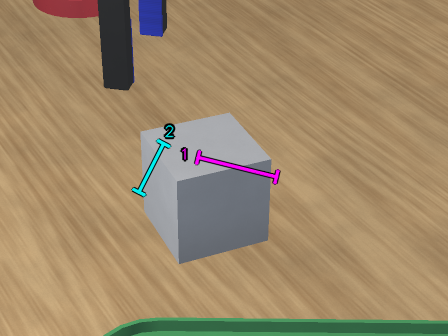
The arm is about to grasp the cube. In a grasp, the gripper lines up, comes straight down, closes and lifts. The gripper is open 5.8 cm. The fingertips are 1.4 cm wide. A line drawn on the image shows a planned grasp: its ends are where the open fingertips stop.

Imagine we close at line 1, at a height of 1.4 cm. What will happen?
The fingers miss it, and close on air.
